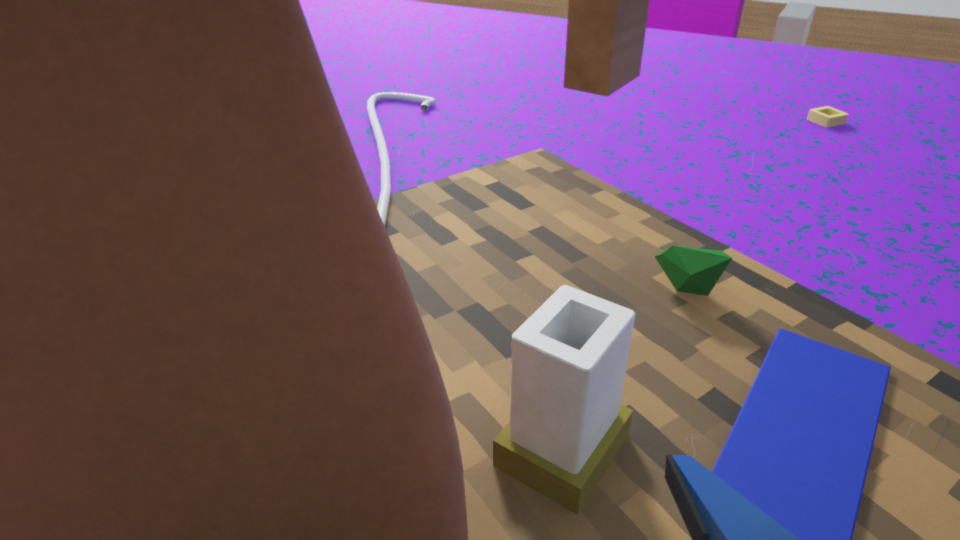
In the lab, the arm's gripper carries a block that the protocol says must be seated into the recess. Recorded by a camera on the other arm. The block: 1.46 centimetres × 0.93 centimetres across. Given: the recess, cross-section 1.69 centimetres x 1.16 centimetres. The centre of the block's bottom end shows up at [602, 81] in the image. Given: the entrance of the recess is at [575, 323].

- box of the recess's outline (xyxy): [538, 299, 610, 350]
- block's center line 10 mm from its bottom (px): [607, 28]
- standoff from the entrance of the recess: 63 mm
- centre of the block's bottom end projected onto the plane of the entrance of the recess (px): [577, 325]
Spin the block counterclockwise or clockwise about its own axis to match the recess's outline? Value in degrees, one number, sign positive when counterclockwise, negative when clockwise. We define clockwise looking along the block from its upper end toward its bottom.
0
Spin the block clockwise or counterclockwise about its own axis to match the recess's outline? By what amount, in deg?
0°
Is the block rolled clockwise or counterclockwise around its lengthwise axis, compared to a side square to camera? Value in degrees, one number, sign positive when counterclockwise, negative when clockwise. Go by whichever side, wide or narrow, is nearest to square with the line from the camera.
-24
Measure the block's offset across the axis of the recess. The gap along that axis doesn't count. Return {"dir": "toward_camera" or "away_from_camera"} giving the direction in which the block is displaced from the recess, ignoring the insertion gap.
{"dir": "toward_camera"}
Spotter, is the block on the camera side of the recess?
Yes
